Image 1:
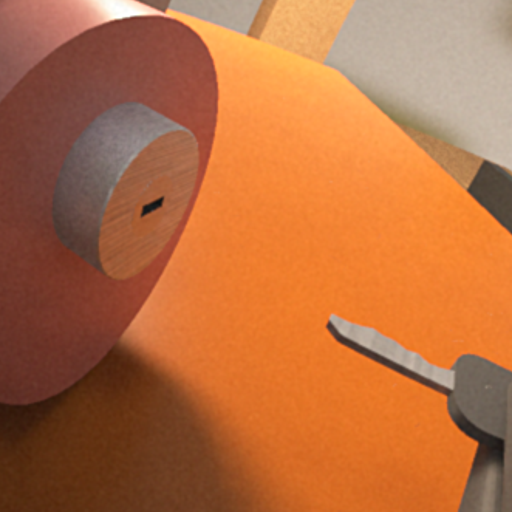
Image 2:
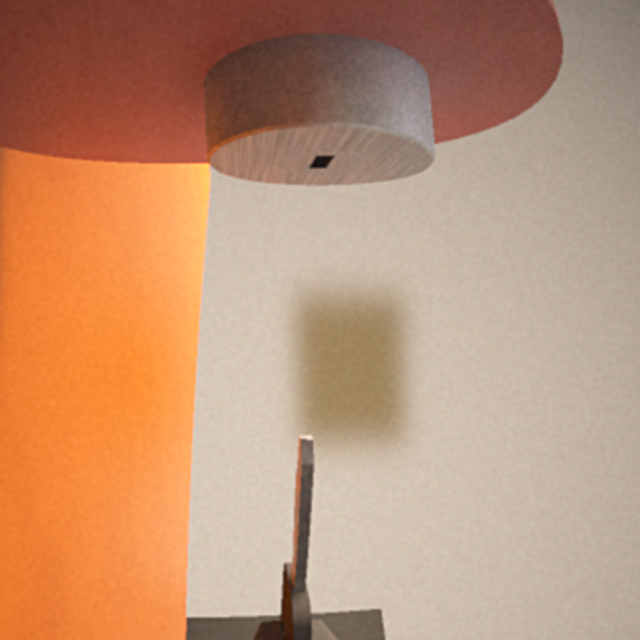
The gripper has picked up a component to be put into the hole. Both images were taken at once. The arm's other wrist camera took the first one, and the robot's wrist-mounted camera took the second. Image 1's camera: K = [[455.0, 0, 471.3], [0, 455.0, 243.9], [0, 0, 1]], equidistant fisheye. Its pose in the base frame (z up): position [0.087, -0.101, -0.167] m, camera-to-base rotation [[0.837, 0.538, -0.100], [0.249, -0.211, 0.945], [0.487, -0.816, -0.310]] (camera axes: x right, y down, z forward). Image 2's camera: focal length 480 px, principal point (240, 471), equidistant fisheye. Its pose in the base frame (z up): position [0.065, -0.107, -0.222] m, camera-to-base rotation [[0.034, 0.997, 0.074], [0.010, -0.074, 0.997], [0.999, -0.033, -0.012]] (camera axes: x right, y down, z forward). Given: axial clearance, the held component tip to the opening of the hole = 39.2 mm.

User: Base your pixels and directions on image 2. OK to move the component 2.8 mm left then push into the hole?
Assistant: No. That move goes the wrong way. Shift the component 2.8 mm right. Then slide it straight in.
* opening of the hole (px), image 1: (152, 206)
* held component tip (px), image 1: (328, 320)
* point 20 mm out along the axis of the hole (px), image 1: (238, 257)
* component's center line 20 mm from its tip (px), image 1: (428, 371)
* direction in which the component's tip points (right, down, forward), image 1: [-0.86, -0.48, -0.18]
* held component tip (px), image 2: (305, 437)
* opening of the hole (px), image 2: (321, 162)
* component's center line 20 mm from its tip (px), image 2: (299, 557)
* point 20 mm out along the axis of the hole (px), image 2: (325, 302)
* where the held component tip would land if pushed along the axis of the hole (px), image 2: (300, 161)
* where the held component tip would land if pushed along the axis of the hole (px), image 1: (150, 219)
